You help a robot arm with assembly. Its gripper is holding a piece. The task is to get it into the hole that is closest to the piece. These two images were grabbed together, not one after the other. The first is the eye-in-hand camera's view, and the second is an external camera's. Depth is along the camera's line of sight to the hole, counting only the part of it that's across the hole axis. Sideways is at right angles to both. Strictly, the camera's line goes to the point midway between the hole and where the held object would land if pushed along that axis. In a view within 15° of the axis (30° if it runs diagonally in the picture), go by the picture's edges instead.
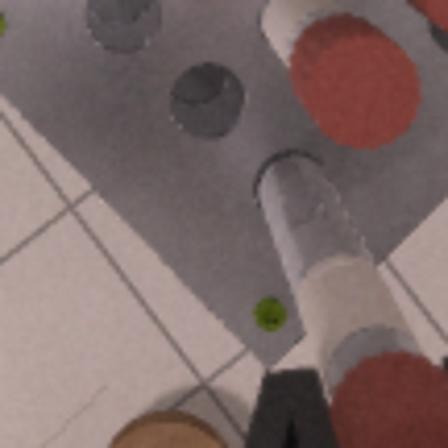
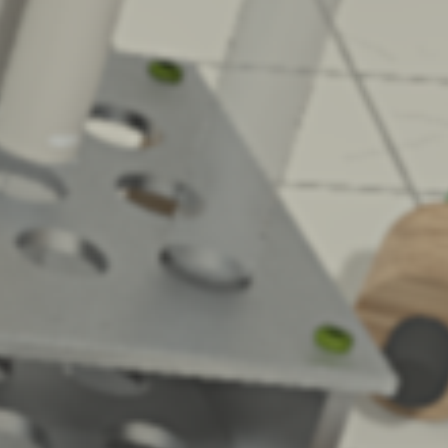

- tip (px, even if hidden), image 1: (294,190)
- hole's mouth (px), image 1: (291,188)
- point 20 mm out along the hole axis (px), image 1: (315,232)
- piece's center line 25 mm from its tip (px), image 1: (320,247)
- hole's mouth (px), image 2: (205,268)
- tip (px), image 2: (208,259)
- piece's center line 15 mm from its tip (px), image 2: (249,131)
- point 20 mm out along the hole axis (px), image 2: (261,96)
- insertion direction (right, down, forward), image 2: [-0.30, 0.88, 0.36]
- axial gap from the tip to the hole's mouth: 1 mm
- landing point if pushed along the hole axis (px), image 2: (206,268)
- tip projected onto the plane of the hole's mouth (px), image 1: (293,188)
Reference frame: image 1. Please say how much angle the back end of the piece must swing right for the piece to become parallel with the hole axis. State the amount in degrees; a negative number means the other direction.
1
